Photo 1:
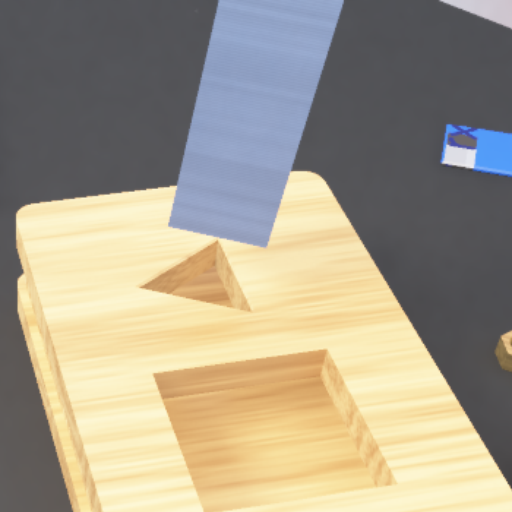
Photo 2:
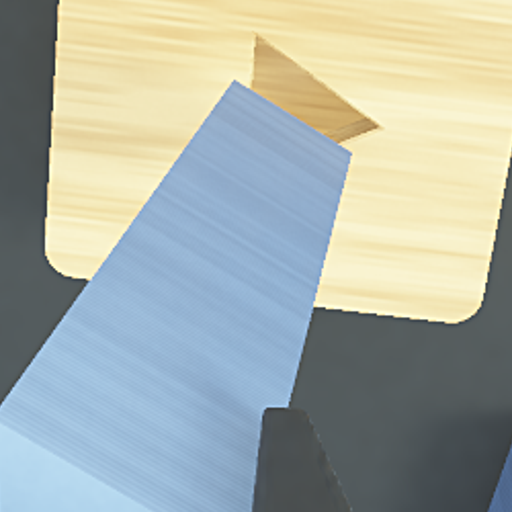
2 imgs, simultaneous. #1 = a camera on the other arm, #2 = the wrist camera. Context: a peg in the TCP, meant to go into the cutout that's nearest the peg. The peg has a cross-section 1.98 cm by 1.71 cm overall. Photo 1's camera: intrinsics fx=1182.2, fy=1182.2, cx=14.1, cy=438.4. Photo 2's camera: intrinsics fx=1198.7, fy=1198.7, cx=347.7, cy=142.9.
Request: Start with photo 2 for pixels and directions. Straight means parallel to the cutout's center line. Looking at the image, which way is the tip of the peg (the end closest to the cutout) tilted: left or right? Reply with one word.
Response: right
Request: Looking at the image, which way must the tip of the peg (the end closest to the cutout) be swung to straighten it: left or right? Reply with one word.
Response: left
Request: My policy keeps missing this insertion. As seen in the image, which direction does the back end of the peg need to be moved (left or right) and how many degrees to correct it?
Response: Right, 5 degrees
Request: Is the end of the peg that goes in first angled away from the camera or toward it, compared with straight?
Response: away
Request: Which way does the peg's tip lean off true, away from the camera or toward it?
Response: Away
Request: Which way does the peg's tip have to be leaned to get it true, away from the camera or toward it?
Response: Toward
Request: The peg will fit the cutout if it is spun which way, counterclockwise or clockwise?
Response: clockwise
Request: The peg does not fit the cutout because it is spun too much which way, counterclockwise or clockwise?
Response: counterclockwise
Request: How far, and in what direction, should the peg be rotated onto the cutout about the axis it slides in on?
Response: 6 degrees clockwise
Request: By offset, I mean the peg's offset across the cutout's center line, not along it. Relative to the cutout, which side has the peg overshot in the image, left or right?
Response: Left
